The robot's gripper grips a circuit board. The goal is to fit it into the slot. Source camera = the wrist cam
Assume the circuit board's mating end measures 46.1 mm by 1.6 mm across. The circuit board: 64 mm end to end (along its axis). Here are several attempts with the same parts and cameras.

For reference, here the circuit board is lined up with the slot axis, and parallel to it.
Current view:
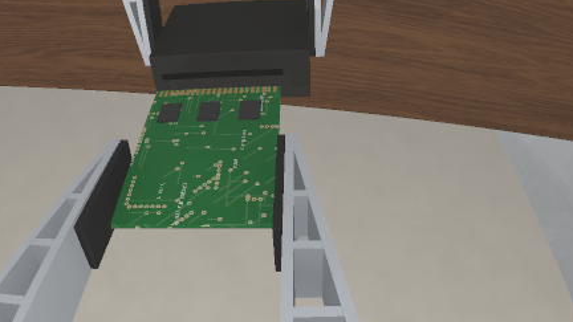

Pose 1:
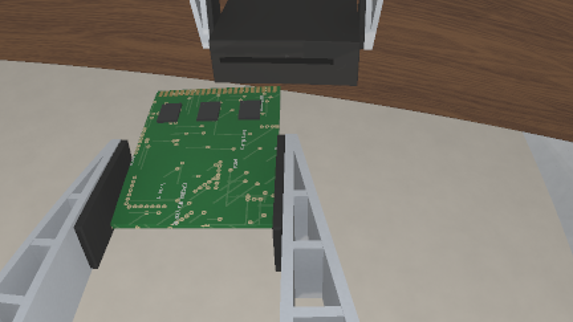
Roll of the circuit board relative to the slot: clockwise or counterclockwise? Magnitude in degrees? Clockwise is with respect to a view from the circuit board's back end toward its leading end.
0 degrees
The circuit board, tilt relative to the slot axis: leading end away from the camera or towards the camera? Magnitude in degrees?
2 degrees away
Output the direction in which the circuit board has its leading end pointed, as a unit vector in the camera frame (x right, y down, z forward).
[0.00, -0.70, 0.71]

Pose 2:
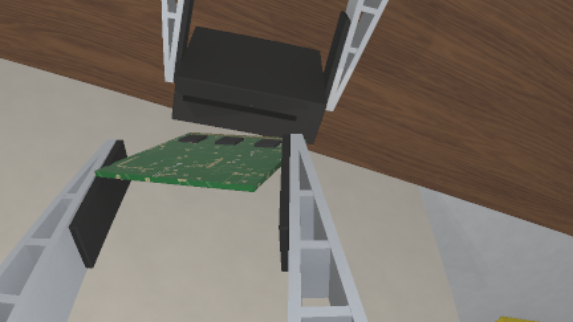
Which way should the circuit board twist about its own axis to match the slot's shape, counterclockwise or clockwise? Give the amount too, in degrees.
15 degrees clockwise
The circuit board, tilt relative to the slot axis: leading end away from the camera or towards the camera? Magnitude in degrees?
25 degrees away
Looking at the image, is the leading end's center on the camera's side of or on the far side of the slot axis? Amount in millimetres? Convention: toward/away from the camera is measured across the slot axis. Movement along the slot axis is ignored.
1.3 mm to the far side
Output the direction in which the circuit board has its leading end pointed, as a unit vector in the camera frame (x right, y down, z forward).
[0.21, -0.24, 0.95]

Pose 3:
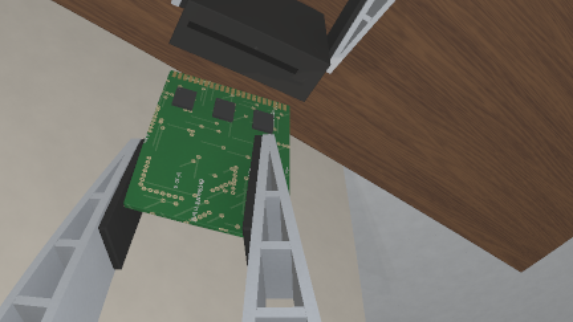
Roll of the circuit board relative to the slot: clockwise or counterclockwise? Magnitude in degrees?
7 degrees counterclockwise
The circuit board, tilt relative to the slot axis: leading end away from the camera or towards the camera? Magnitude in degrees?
0 degrees
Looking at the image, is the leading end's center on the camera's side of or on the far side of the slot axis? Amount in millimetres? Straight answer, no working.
7.2 mm to the far side
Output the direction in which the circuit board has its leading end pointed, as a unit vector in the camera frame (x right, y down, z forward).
[0.00, -0.70, 0.71]

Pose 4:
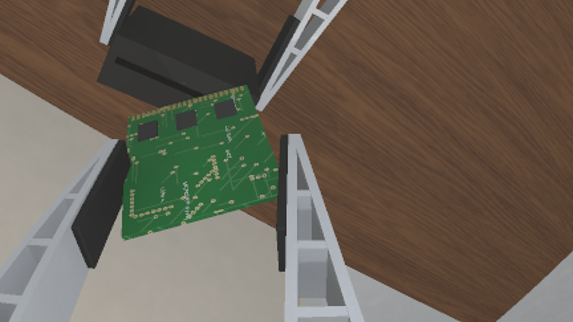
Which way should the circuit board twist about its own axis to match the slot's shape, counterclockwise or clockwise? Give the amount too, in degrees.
39 degrees clockwise
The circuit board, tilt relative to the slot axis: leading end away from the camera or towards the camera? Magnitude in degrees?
2 degrees towards
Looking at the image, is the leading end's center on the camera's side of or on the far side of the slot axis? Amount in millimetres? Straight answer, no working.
2.7 mm to the far side
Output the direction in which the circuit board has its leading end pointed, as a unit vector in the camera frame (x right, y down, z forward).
[-0.25, -0.59, 0.77]

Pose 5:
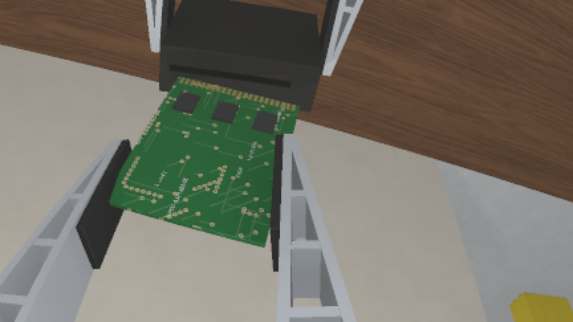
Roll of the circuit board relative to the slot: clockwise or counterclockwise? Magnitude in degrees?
1 degree clockwise
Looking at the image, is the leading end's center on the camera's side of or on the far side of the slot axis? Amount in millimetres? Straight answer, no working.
0.0 mm
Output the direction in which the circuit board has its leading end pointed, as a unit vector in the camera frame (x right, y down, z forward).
[0.15, -0.67, 0.73]

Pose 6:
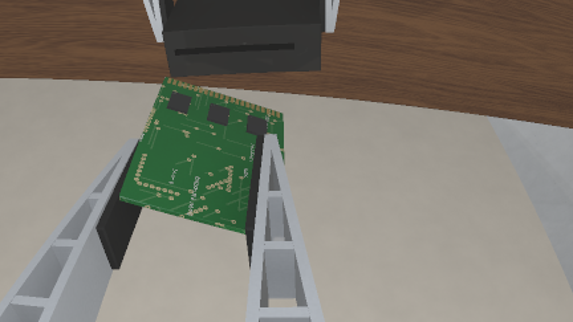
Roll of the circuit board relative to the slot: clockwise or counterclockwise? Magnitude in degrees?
24 degrees clockwise
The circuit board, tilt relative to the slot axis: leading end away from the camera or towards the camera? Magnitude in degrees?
5 degrees away
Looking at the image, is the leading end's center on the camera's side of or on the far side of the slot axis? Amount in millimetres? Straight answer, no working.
9.8 mm to the far side
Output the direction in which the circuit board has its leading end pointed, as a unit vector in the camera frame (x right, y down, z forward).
[-0.03, -0.64, 0.77]

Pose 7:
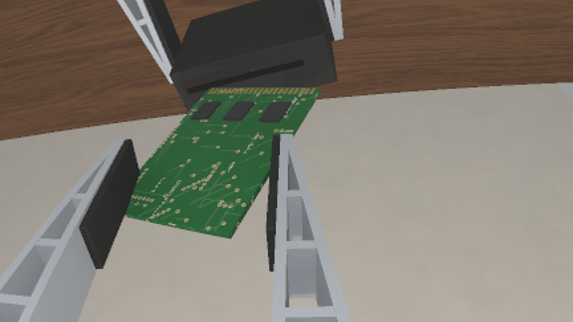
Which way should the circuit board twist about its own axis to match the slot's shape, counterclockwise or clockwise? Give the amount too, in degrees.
0 degrees
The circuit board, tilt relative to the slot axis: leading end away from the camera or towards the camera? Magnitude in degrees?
7 degrees towards
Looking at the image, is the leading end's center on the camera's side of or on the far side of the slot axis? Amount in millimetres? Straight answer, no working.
3.6 mm to the camera's side
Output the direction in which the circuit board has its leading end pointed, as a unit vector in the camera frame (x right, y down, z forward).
[0.39, -0.68, 0.62]
